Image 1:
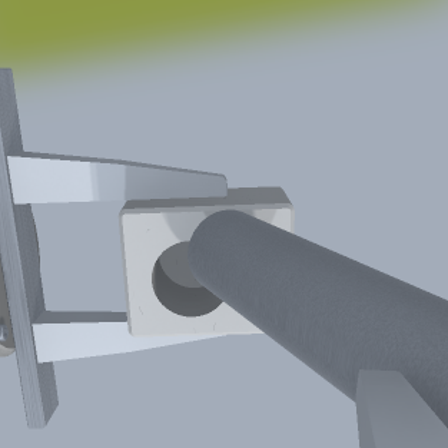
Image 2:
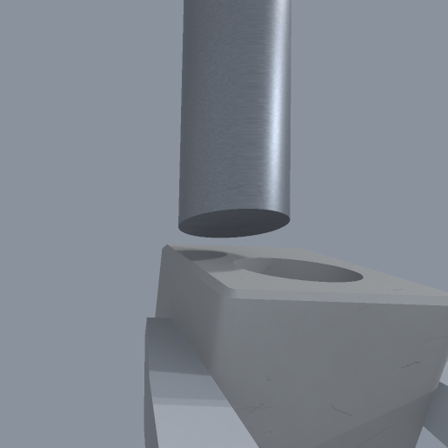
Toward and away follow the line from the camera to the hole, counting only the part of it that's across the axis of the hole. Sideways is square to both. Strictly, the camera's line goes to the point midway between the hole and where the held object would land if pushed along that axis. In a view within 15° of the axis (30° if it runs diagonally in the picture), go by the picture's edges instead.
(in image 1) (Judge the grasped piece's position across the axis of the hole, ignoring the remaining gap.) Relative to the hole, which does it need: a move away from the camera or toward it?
away

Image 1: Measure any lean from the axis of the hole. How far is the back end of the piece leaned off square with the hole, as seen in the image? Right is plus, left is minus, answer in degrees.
22°

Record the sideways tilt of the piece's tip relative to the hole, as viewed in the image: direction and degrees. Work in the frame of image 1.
Left, 22°

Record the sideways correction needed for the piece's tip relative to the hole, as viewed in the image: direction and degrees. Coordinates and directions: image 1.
Right, 22°

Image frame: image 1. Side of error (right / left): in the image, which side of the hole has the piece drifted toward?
Right
